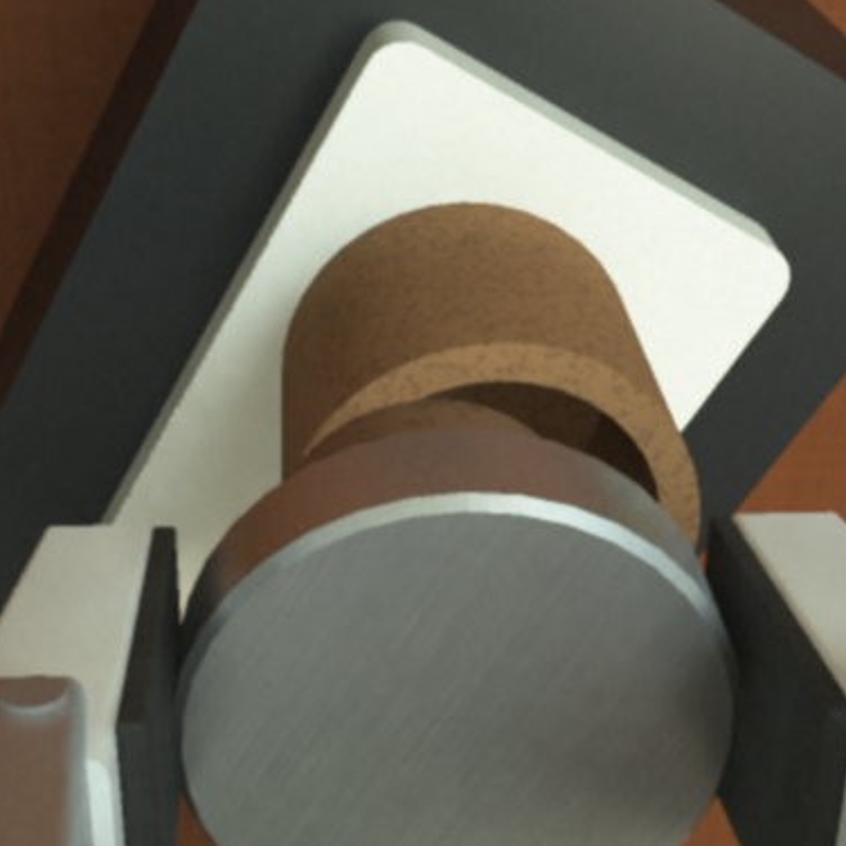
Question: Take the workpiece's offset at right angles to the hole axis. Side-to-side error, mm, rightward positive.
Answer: -6 mm

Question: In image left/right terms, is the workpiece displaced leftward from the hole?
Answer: Yes

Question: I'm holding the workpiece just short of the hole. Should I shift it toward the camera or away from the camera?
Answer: I should shift it away from the camera.

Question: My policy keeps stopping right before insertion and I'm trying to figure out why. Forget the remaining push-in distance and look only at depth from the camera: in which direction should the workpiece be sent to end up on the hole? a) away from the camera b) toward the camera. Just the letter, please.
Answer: a

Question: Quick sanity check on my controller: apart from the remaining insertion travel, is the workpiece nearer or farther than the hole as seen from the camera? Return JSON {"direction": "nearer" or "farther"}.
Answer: {"direction": "nearer"}
